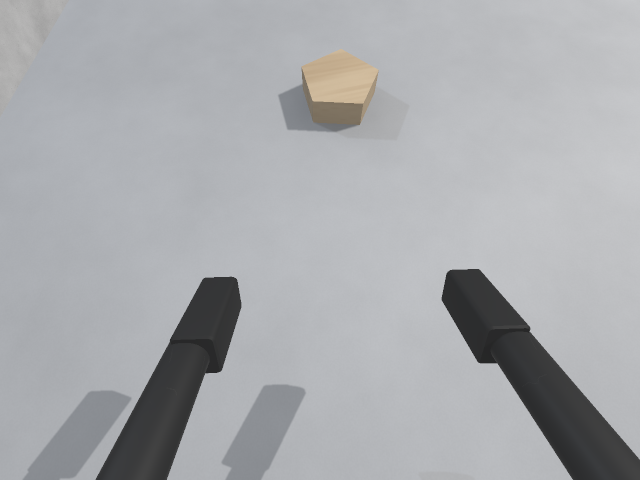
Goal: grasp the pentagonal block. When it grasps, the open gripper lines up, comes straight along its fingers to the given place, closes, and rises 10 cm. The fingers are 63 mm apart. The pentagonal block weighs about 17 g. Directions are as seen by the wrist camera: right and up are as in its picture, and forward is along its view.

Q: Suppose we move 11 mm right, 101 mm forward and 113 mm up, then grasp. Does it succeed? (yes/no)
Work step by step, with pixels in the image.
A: Open fingertips: [298, 87] and [398, 84]
Their height above the table: 13 mm
Way in: clear.
The fingers overlap it by 12 mm from their tips.
Width at the pads: 43 mm
Once gripped, the pads press on it about 20° from head-on.
Weight: about 17 g
Center of mass: [338, 88]
The pads can hold that.
Answer: yes

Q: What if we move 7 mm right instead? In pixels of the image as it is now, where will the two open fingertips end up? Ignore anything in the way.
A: [262, 293] and [465, 286]

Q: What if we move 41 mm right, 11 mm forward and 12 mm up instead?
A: [367, 252] and [548, 246]
